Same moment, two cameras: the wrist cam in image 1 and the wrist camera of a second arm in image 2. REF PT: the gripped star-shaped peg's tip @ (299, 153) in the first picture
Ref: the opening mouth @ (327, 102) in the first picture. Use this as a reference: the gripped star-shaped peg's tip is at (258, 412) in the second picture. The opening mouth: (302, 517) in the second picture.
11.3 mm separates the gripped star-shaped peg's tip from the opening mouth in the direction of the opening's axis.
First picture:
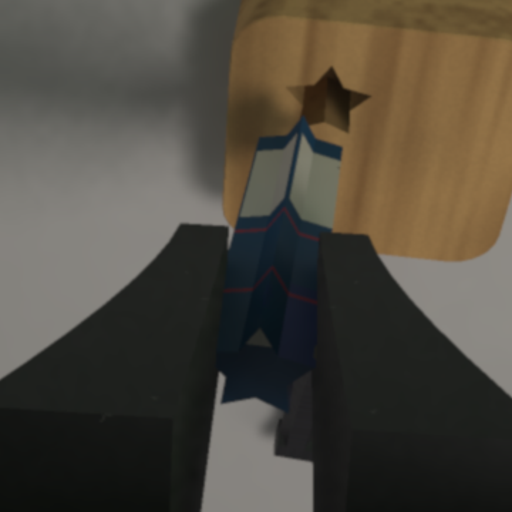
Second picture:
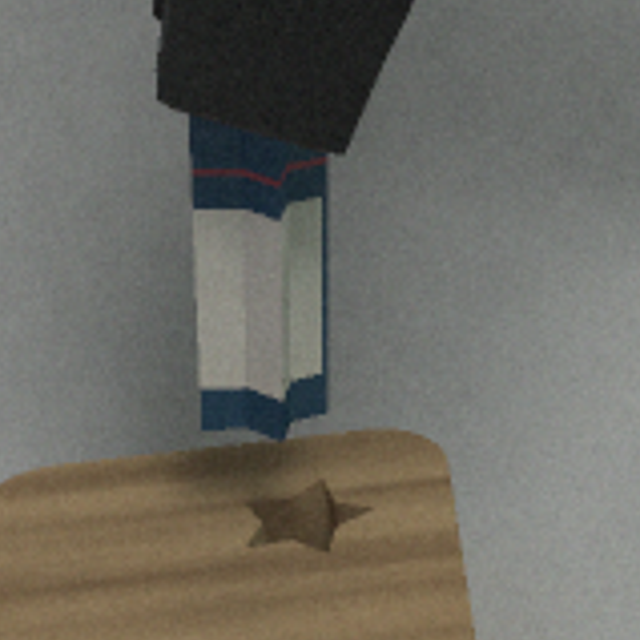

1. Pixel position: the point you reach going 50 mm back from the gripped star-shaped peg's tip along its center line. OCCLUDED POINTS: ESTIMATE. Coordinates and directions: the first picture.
(260, 353)
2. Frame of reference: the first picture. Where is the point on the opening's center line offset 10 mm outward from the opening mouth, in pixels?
(324, 137)
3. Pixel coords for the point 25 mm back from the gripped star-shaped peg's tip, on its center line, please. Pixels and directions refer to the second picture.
(253, 184)
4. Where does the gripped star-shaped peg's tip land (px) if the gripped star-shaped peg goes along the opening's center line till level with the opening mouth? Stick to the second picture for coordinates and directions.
(275, 502)
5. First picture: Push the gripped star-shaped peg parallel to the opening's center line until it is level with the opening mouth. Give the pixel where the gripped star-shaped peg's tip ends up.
(303, 113)
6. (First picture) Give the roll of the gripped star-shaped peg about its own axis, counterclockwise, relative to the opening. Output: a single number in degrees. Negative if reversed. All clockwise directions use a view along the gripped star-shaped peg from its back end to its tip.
2
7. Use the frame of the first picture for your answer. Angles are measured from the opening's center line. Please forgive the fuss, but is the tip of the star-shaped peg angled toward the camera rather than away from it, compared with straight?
No
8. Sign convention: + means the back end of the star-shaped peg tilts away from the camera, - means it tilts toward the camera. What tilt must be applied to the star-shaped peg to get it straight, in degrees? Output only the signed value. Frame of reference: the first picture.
+8
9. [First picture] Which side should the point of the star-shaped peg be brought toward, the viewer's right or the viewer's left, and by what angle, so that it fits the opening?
The viewer's left, 3°
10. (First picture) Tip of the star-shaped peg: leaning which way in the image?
Right
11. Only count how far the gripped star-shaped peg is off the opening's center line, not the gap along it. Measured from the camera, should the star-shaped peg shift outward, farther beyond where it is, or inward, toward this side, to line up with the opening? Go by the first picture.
Inward
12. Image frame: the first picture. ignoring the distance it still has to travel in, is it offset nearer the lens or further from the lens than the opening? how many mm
further from the lens, 3 mm
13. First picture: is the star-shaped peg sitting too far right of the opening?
no
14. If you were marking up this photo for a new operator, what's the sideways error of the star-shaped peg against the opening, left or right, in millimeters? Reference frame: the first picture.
Left, 4 mm
